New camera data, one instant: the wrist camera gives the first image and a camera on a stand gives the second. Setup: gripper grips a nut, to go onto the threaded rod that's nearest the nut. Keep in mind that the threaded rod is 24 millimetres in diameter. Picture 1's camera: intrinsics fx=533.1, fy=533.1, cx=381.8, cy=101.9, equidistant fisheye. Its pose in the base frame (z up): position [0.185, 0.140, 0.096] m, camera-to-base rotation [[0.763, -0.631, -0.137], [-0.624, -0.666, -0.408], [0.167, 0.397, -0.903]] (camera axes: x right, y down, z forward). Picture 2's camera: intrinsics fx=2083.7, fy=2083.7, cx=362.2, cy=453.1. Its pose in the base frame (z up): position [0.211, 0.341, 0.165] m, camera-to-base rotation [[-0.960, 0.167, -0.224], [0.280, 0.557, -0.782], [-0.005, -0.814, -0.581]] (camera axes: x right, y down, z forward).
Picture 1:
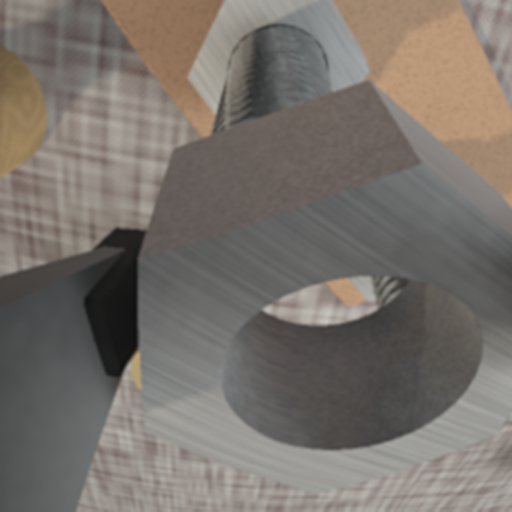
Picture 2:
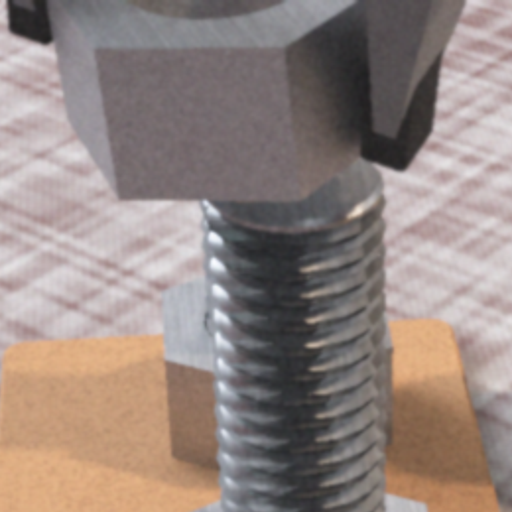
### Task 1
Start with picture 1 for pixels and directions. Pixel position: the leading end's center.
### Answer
x=327, y=252

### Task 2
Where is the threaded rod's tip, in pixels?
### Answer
x=275, y=233

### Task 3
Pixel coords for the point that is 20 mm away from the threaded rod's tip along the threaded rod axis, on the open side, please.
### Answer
x=276, y=345

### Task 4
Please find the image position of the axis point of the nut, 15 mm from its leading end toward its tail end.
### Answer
x=346, y=338

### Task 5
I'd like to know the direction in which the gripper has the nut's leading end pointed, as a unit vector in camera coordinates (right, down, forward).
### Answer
[-0.21, -0.33, 0.92]

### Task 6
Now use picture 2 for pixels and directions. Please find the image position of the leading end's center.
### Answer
x=237, y=123

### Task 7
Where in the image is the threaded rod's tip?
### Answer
x=294, y=179

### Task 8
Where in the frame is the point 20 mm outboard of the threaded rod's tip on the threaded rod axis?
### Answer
x=290, y=34

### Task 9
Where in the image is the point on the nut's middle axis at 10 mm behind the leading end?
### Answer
x=228, y=51

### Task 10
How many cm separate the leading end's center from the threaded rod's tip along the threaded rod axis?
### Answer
0.78 cm

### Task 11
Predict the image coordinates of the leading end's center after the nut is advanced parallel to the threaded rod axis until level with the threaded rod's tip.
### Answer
x=240, y=178

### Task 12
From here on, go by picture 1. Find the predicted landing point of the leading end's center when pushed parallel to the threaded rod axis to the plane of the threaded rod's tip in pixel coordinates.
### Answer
x=322, y=215

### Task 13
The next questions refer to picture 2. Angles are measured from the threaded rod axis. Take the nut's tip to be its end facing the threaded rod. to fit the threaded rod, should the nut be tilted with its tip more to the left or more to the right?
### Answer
left

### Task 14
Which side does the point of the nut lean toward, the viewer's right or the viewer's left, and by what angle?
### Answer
The viewer's right, 4°

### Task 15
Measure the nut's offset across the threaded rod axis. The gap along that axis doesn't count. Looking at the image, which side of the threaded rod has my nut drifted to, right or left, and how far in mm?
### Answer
Left, 7.0 mm

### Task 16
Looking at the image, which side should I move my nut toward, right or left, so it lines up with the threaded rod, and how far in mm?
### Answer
Right, 7.0 mm

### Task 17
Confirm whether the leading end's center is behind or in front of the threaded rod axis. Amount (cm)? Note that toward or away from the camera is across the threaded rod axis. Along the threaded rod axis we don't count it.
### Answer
0.08 cm behind

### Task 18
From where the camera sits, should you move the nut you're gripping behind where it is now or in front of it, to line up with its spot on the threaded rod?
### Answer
In front

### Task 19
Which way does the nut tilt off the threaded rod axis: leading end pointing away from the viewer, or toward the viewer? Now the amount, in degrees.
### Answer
2° away

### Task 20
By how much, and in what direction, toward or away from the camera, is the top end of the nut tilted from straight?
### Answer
2° toward the camera

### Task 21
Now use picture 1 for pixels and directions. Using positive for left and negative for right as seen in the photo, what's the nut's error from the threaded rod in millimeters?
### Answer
-6.5 mm
